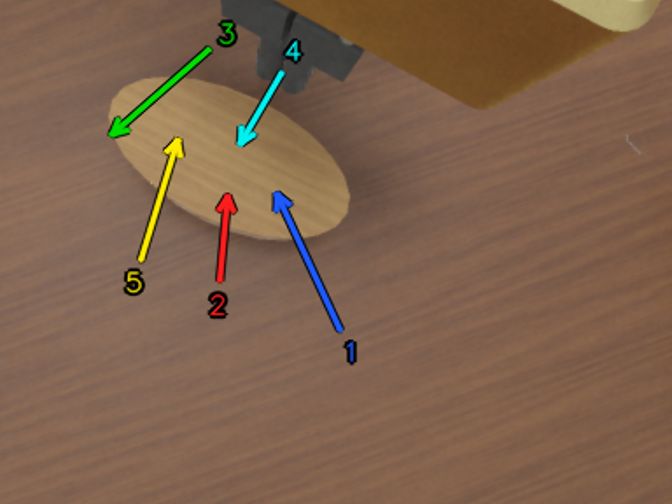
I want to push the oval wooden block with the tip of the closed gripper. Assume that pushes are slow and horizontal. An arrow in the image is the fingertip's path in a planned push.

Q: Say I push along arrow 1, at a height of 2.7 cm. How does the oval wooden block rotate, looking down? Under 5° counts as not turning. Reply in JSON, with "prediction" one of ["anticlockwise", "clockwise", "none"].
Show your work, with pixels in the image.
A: The push goes from (339, 329) to (277, 194).
In the image, it goes mostly up.
The center of mass is at (227, 163). Projected to the push's height, it's at (228, 158).
The push's line passes right of the center of mass.
Pushing up, right of the center of mass, turns it counterclockwise.
Answer: {"prediction": "anticlockwise"}
